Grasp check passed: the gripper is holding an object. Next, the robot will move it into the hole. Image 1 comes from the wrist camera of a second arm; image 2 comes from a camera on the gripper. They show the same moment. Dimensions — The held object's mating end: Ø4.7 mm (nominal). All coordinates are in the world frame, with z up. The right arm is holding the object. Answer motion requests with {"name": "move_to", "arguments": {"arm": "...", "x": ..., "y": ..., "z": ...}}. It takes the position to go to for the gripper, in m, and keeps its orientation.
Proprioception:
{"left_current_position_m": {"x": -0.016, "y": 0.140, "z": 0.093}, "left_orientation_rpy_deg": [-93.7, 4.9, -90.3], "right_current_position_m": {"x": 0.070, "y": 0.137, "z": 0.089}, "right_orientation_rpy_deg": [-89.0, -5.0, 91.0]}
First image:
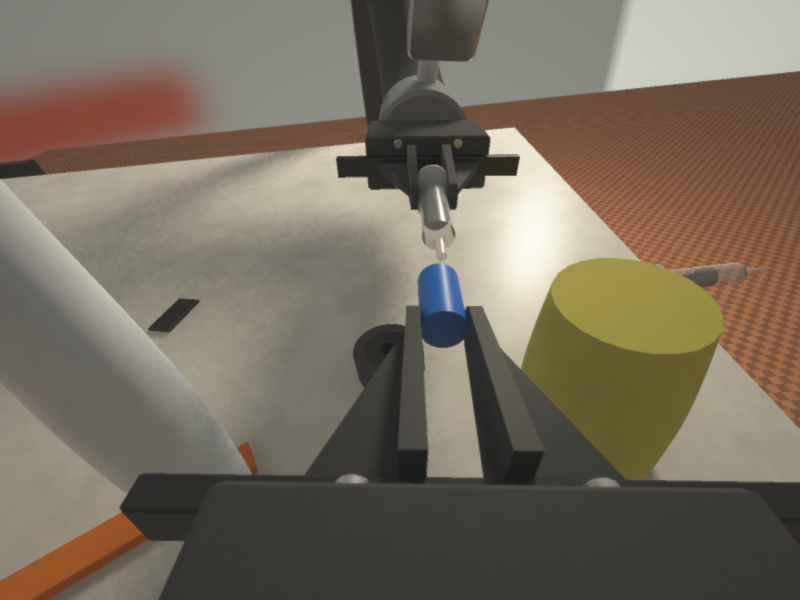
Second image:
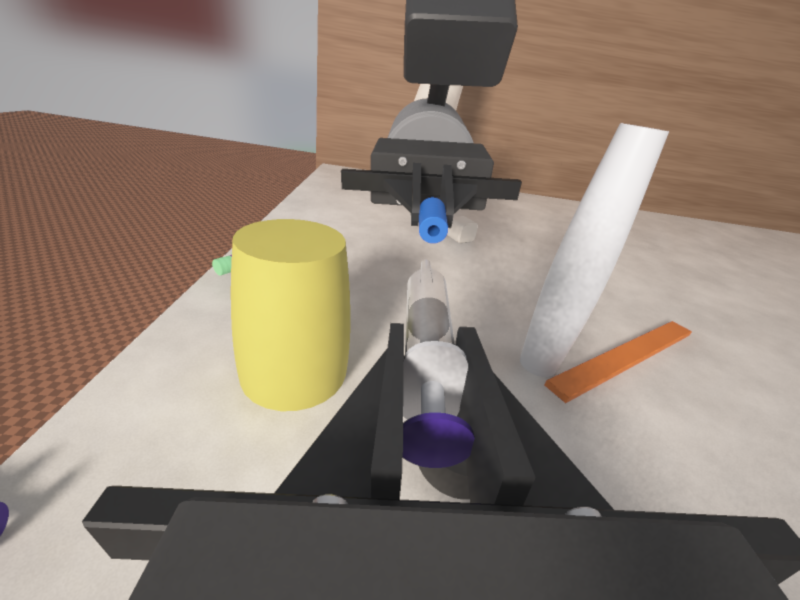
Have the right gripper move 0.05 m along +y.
{"name": "move_to", "arguments": {"arm": "right", "x": 0.070, "y": 0.187, "z": 0.089}}
